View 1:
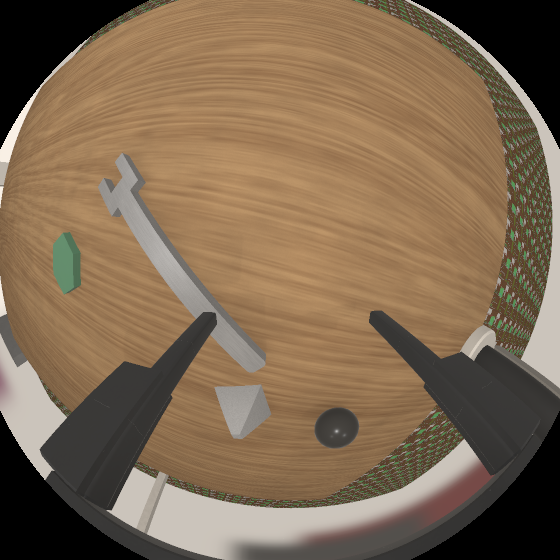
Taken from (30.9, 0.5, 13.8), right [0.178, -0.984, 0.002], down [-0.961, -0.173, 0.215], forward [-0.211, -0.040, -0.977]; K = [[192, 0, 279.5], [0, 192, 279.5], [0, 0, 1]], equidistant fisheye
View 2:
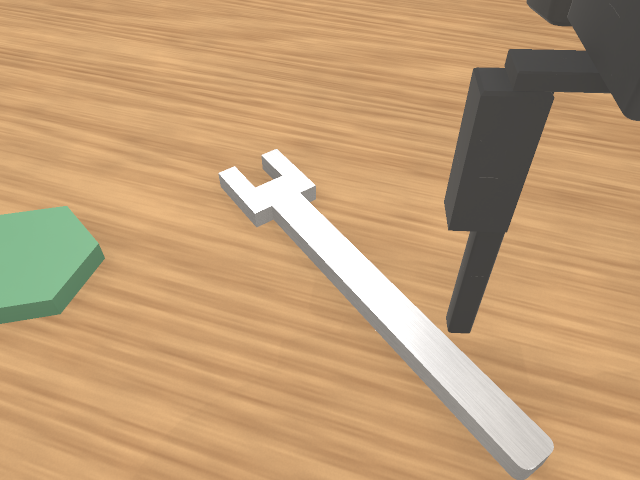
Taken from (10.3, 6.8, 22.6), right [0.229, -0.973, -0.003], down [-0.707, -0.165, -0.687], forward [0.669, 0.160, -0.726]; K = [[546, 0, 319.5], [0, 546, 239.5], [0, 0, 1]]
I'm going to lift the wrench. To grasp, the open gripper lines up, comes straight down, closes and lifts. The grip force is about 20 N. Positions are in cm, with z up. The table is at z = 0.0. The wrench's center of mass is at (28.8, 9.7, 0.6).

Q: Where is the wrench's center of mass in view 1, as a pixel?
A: (159, 249)
